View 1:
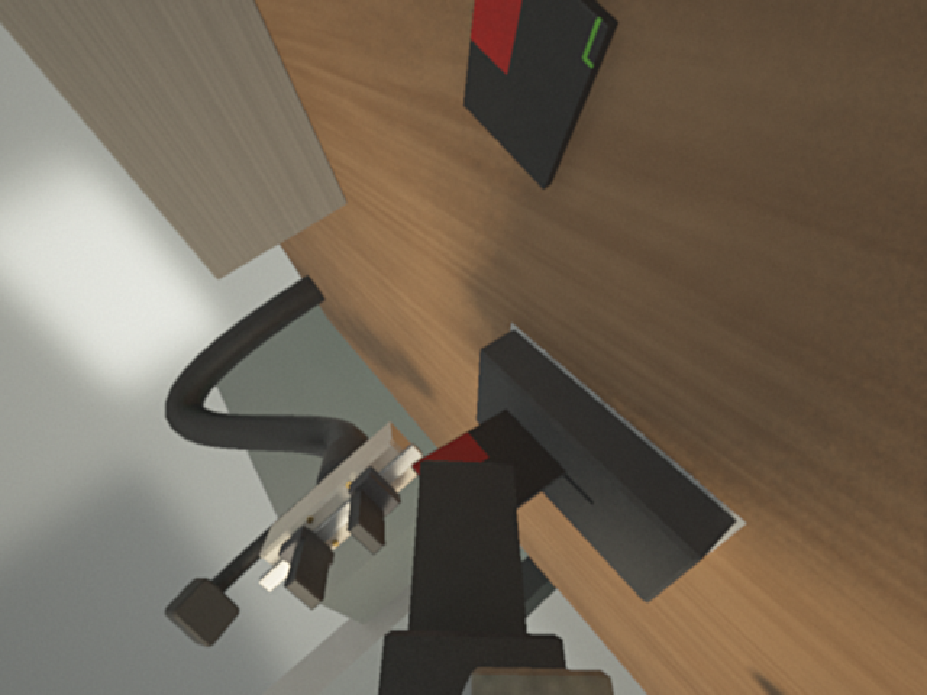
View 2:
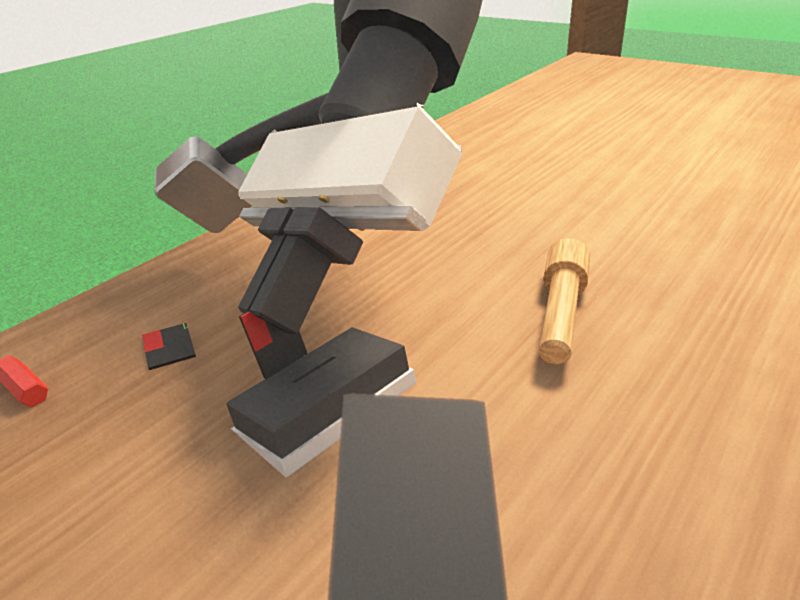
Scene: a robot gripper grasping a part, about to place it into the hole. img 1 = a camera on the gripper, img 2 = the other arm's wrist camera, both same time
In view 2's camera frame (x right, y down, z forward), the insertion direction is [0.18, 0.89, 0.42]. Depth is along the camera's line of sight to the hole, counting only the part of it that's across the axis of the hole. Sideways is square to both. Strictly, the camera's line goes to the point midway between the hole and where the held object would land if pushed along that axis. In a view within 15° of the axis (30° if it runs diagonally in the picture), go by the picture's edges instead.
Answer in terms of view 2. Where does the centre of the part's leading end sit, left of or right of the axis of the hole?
Left
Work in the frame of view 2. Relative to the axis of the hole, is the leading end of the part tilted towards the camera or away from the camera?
Towards
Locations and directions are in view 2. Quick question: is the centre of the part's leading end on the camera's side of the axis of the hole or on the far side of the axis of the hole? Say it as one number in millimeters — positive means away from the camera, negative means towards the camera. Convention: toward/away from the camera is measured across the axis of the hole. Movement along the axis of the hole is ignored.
4.4
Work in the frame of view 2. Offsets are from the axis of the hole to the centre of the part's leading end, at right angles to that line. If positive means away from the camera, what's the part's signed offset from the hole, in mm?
+4.4 mm
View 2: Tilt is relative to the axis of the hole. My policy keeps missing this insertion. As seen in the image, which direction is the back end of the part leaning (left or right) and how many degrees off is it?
Left, 4 degrees
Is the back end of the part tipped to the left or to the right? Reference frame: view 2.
left
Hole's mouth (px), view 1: (560, 470)
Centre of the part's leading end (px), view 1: (534, 440)
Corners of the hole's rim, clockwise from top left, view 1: (531, 438), (594, 502), (592, 505), (530, 442)
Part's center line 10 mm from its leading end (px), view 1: (506, 458)
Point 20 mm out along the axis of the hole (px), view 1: (507, 513)
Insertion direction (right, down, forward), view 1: [0.79, -0.46, 0.41]
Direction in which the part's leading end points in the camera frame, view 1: [0.80, -0.38, 0.47]
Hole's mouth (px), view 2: (314, 369)
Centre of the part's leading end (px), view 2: (286, 365)
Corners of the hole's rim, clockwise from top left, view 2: (291, 381), (333, 356), (336, 357), (295, 383)
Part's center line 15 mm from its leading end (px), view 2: (275, 337)
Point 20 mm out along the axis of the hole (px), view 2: (303, 331)
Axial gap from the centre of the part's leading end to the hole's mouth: 3.8 mm
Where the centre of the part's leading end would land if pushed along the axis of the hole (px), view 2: (288, 372)
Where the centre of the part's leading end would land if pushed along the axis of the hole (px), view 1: (544, 432)
